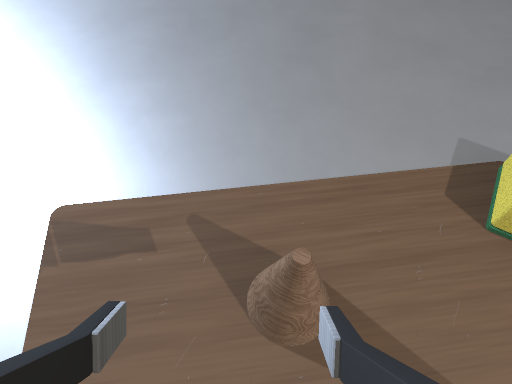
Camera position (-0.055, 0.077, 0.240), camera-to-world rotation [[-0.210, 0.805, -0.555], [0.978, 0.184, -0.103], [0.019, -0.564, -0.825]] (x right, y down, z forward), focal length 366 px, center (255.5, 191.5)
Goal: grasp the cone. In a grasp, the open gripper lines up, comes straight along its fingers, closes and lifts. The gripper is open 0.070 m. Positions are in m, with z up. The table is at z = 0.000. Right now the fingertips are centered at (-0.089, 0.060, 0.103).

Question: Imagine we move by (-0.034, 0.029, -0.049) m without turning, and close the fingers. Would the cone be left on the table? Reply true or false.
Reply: true

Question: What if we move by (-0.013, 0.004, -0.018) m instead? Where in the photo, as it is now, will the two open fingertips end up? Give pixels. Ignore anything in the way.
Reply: (160, 300) and (325, 304)

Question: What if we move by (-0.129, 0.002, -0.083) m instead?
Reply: (229, 177) and (323, 180)
